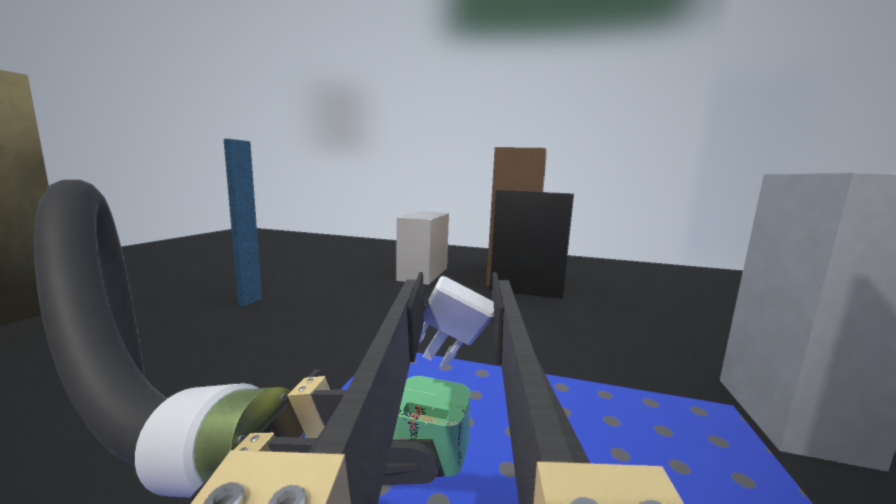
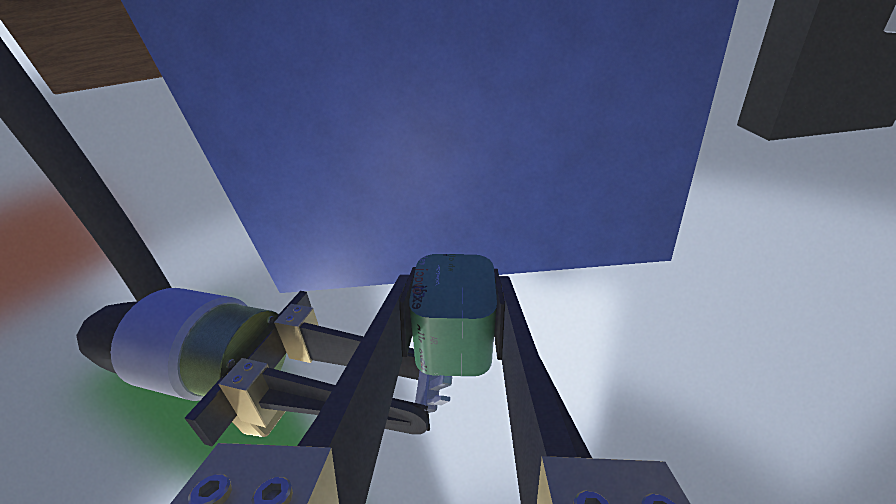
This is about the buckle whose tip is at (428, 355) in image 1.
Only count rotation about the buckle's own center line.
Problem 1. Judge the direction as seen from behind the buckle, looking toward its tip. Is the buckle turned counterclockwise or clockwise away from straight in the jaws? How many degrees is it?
17° clockwise
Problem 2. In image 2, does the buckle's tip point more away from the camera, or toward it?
Toward
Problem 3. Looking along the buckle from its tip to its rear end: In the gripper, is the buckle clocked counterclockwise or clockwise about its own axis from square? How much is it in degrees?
17° counterclockwise
